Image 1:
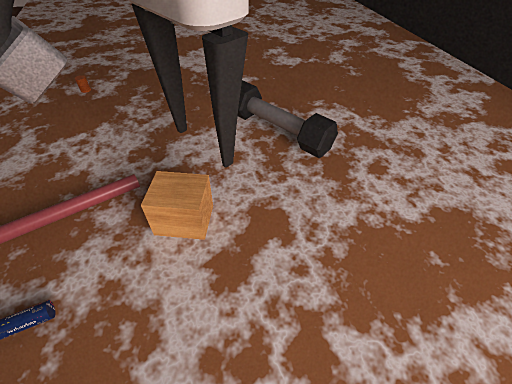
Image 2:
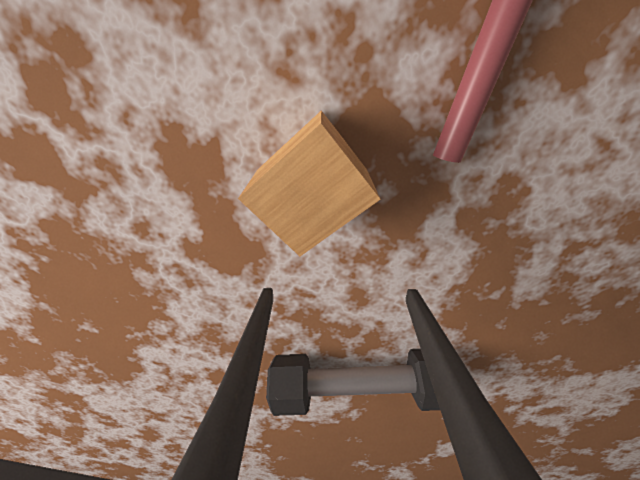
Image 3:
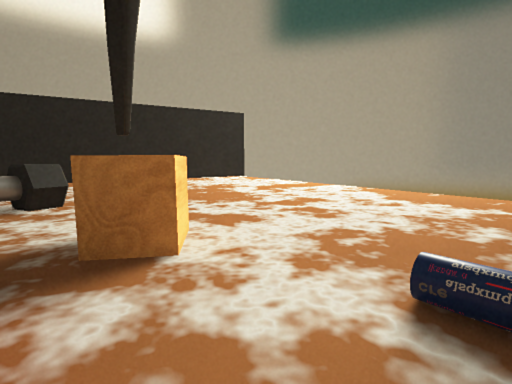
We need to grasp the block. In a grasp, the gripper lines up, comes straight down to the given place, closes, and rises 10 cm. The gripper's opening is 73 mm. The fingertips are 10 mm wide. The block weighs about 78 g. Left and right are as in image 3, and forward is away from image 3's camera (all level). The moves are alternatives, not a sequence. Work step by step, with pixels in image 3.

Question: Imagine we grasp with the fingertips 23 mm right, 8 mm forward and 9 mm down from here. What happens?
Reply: Open fingertips: (42, 143) and (157, 148)
Their height above the table: 57 mm
Way in: clear.
Between the pads: nothing. They close 7 mm short of it.
Answer: The fingers miss it, and close on air.

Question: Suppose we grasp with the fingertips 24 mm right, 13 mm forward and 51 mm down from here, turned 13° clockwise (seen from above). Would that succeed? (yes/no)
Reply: Open fingertips: (53, 218) and (169, 204)
Their height above the table: 15 mm
Way in: clear.
The fingers overlap it by 35 mm from their tips.
They meet a corner or a slope.
That's too steep for friction to hold.
Answer: no
